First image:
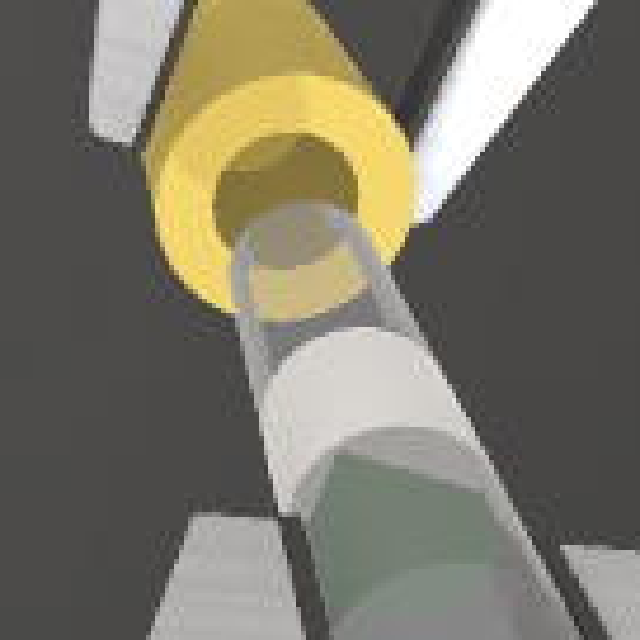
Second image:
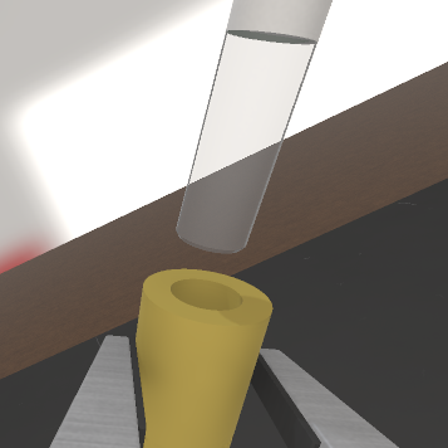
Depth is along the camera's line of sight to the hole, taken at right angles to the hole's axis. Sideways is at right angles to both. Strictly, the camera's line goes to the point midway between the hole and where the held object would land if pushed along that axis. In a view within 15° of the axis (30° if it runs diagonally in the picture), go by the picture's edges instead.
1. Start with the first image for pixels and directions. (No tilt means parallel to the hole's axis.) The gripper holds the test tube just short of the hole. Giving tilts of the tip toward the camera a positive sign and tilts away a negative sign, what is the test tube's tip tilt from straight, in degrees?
-5°
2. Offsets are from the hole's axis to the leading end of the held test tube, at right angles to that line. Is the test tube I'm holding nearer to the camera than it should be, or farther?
It's farther than it should be.
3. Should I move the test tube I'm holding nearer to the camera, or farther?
I should move it nearer.
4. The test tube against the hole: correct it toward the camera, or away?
toward the camera
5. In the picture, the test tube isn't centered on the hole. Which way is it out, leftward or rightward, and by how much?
Leftward, 1.1 mm
